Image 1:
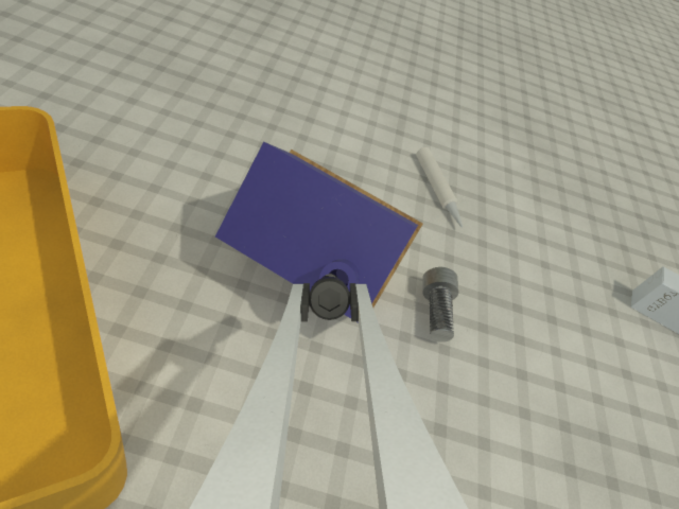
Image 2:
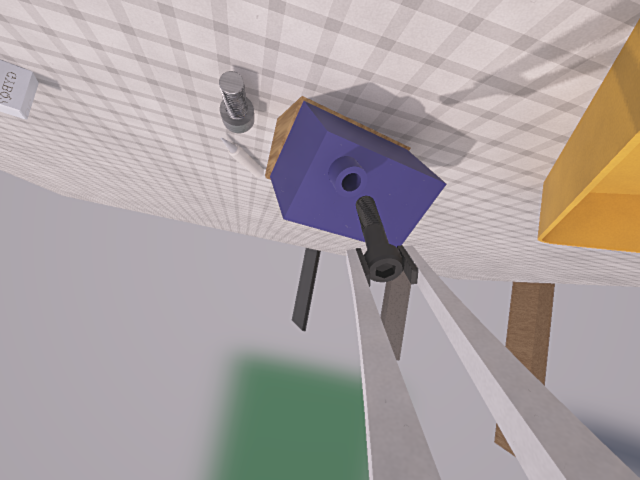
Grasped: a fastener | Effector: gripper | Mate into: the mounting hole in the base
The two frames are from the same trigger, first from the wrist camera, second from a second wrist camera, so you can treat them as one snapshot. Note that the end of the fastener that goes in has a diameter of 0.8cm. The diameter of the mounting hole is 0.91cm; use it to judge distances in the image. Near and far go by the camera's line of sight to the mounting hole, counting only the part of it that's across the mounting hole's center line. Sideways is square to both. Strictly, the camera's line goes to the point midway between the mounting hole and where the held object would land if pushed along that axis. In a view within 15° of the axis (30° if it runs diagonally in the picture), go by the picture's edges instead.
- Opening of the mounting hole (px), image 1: [337, 280]
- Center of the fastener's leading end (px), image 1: [329, 284]
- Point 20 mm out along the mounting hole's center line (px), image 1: [327, 287]
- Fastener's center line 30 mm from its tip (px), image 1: [329, 295]
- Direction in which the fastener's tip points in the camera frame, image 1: [0.00, -0.06, 1.00]
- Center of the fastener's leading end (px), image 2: [364, 203]
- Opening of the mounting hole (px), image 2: [351, 182]
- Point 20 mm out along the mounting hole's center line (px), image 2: [367, 206]
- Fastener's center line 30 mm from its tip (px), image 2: [380, 253]
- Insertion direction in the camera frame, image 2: [-0.25, -0.60, 0.76]
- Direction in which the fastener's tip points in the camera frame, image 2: [-0.06, -0.65, 0.76]
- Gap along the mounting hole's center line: 16.9 mm
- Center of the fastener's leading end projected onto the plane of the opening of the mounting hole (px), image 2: [351, 183]
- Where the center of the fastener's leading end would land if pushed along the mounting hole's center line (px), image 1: [337, 278]

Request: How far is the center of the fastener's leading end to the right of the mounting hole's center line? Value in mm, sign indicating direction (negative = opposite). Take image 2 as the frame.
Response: -0.4

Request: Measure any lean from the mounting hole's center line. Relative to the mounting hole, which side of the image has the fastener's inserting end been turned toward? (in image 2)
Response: Right

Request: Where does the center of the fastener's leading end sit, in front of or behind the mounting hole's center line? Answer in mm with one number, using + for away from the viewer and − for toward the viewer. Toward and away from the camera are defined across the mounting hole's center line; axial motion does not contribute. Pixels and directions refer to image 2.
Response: 0.5
